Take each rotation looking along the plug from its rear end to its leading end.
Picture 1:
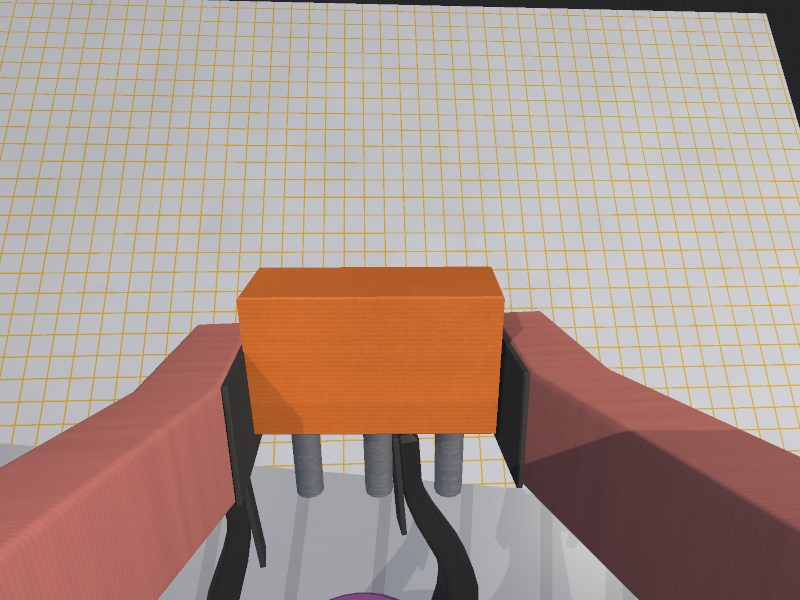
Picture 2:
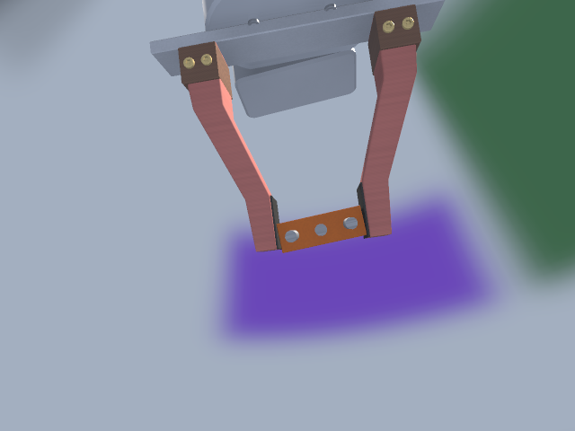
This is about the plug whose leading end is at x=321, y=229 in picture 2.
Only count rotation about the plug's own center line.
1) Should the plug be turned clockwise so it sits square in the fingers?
No
